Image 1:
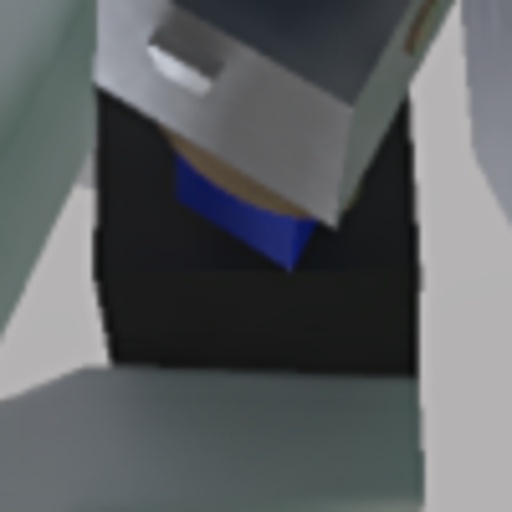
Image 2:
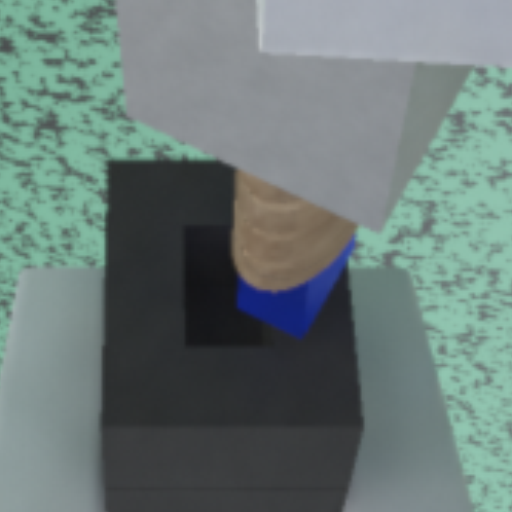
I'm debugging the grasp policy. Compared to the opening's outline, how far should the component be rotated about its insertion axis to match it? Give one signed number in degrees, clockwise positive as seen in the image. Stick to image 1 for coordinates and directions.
-30°
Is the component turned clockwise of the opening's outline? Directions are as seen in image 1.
Yes.
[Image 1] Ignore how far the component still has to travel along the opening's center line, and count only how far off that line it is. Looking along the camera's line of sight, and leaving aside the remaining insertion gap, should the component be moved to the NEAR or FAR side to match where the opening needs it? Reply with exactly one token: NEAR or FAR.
FAR
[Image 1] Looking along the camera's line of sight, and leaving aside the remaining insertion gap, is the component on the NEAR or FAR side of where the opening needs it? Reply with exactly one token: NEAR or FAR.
NEAR
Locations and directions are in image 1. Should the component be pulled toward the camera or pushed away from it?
pushed
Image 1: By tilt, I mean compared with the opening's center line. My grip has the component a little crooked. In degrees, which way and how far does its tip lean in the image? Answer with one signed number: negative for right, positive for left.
4°
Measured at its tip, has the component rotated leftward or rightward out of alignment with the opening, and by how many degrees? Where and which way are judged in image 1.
Leftward, 4°
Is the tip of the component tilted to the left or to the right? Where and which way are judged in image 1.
The tip is tilted to the left.
